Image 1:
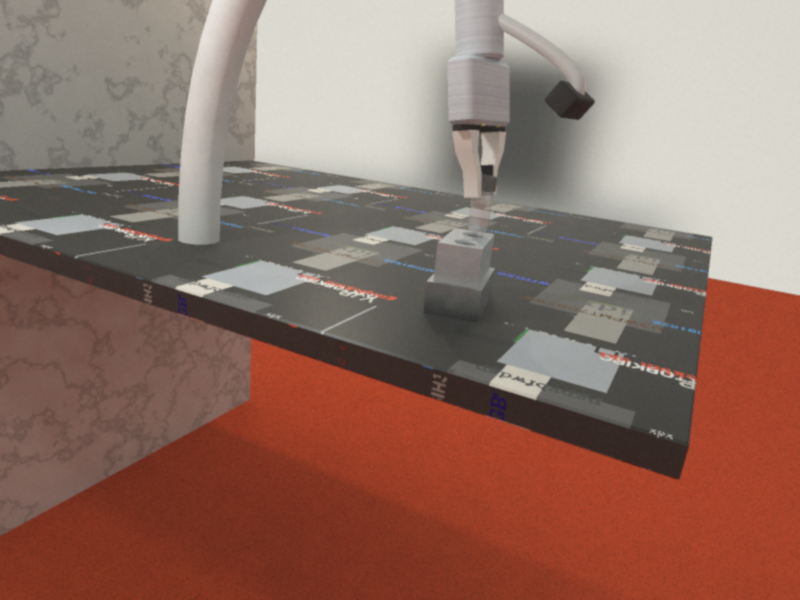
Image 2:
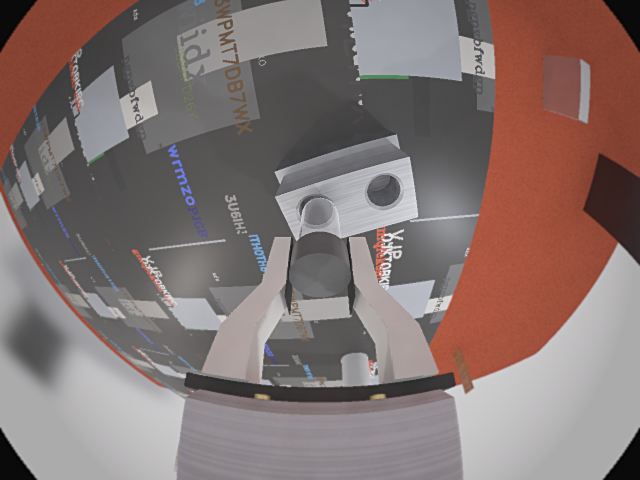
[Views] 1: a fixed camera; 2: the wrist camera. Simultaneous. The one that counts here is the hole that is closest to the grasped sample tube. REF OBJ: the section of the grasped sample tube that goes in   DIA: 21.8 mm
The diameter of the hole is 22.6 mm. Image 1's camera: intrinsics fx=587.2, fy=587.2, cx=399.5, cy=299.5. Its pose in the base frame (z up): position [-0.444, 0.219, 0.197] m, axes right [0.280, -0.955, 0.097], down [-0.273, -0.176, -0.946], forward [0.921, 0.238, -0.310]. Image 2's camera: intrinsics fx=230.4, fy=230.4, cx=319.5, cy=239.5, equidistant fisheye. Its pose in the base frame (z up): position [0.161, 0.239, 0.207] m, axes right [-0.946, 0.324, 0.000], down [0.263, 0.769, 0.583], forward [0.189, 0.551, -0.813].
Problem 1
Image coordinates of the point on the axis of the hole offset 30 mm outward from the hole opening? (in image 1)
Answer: [478, 207]
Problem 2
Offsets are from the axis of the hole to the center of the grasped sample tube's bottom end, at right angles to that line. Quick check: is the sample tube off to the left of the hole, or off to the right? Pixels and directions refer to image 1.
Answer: It's off to the right.
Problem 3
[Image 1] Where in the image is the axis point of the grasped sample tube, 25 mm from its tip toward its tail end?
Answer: [480, 211]
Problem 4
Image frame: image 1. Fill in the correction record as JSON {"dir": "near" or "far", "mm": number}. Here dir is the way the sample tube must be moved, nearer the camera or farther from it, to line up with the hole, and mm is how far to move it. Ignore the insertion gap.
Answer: {"dir": "far", "mm": 4.3}
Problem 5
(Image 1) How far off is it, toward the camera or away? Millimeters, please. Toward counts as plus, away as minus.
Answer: +4.3 mm
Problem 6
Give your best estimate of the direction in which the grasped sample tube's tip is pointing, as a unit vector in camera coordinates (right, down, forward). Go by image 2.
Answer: [0.00, -0.58, 0.81]
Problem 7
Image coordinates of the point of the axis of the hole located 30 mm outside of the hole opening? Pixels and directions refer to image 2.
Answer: [315, 238]
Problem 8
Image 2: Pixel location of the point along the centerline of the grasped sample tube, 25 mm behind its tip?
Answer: [319, 228]
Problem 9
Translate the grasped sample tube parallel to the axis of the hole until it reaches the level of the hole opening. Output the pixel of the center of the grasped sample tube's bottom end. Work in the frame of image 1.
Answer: [476, 235]
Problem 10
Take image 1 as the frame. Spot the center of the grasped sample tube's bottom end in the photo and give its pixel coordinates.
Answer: [477, 234]
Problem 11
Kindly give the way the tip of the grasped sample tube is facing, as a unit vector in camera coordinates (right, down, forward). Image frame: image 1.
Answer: [-0.10, 0.95, 0.31]
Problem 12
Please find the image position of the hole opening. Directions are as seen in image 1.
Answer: [474, 234]
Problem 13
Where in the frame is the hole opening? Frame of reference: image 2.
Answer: [315, 212]
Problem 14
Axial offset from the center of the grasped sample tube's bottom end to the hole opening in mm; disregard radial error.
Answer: 1.9 mm
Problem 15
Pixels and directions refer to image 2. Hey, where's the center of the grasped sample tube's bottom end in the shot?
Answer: [319, 207]
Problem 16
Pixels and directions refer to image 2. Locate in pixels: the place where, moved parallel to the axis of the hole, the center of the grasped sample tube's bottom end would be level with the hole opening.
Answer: [319, 206]
